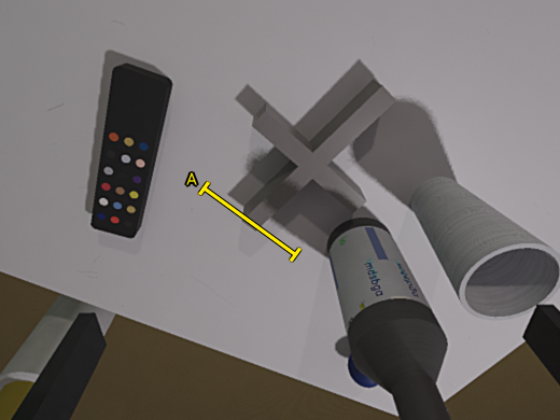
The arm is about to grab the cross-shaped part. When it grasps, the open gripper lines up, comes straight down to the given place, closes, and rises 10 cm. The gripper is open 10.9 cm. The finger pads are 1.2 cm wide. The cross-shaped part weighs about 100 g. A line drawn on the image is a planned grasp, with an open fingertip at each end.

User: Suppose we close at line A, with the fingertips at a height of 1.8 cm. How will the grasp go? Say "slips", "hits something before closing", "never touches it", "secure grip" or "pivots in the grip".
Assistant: secure grip
